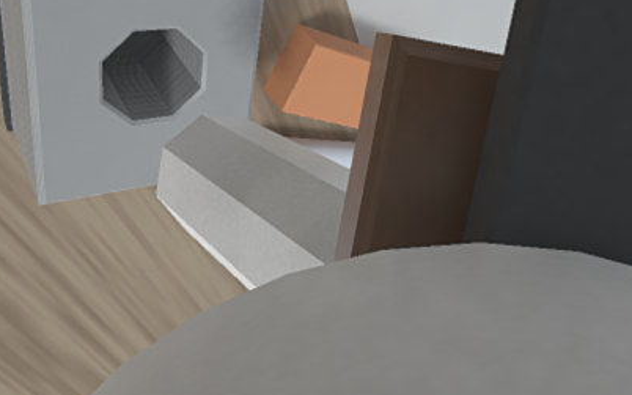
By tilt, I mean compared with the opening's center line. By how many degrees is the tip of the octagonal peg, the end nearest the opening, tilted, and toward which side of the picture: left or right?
10.2° to the left

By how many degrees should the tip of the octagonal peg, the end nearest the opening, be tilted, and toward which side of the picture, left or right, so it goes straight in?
10.2° to the right

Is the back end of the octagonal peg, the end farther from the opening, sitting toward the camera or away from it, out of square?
Toward the camera

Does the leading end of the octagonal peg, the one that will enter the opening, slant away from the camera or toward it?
away

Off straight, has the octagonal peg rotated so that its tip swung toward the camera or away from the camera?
Away from the camera
